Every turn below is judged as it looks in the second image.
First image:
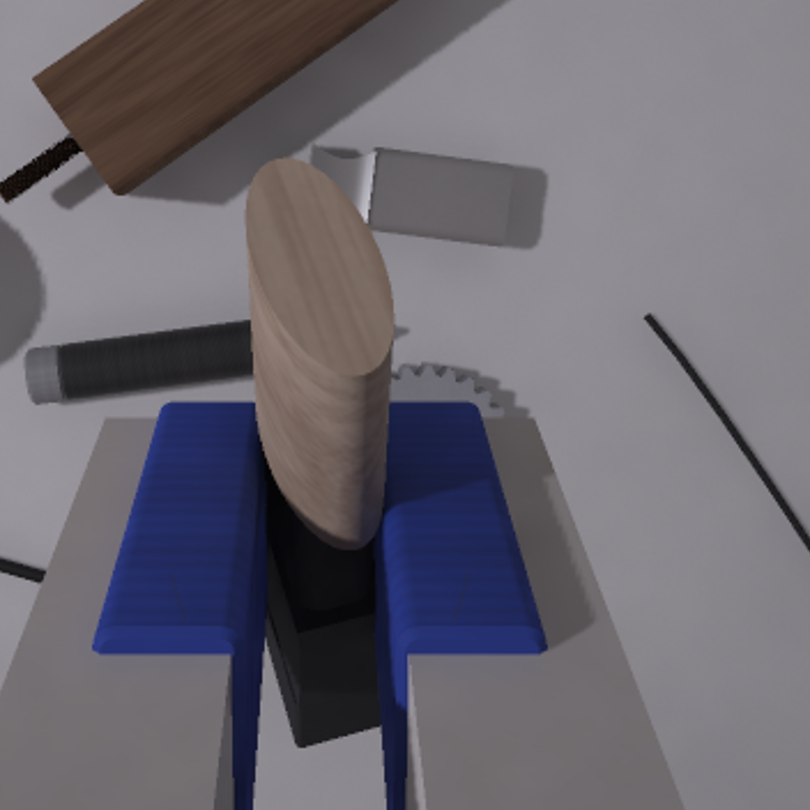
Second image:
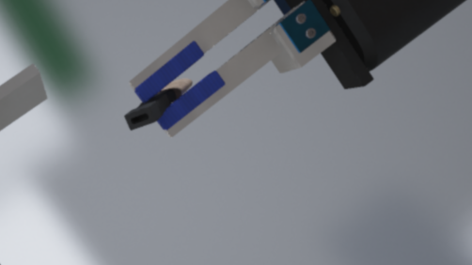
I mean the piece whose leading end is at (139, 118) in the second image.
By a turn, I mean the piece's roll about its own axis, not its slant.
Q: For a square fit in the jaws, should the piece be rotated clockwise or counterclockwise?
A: counterclockwise
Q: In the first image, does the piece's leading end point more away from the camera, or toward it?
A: away
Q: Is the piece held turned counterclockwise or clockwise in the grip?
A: clockwise
